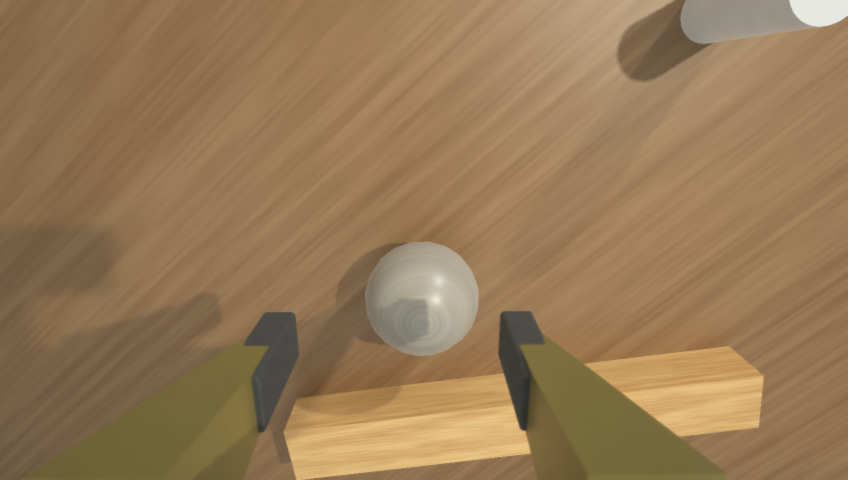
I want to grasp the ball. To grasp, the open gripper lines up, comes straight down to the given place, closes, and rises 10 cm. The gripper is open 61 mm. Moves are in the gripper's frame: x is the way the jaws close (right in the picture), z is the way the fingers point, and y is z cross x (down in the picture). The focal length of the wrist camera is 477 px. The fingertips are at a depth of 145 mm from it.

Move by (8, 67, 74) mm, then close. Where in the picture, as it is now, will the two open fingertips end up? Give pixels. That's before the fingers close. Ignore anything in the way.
(362, 380) and (485, 379)

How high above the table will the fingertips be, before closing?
33 mm

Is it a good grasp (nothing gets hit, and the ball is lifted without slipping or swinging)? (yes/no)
no
